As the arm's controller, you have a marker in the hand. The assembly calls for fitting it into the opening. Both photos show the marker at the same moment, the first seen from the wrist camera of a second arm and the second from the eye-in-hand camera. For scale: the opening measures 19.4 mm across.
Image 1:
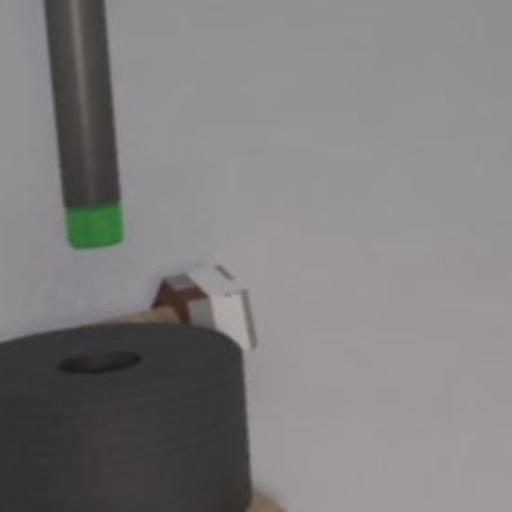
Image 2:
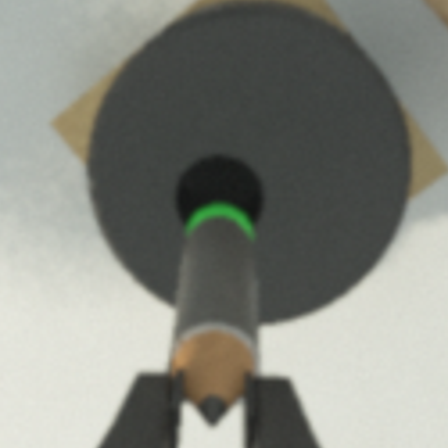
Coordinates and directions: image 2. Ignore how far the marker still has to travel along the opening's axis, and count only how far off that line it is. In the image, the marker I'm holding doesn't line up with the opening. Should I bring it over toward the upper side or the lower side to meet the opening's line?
upper
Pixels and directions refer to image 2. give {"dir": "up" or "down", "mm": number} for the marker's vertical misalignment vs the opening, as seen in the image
{"dir": "down", "mm": 1.7}
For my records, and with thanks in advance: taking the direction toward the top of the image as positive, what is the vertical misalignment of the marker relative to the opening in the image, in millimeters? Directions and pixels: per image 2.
-1.7 mm
